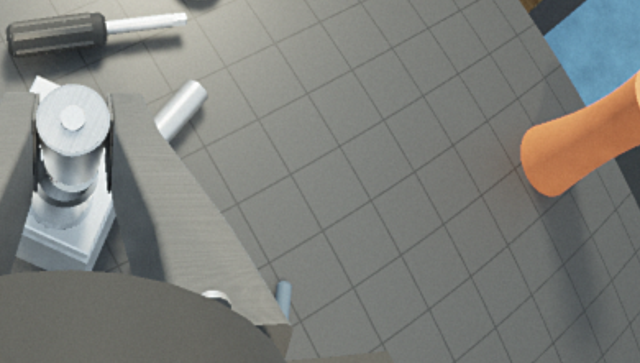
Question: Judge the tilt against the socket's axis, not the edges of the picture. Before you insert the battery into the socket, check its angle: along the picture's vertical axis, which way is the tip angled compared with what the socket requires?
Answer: Up
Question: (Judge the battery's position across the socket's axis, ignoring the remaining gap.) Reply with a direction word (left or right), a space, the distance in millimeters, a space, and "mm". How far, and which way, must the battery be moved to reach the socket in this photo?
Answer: left 2.1 mm
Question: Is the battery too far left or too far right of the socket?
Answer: right
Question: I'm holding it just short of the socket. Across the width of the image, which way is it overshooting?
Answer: To the right.
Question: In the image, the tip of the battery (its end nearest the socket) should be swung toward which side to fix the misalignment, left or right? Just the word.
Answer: left
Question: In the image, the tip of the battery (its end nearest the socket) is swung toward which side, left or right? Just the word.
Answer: right
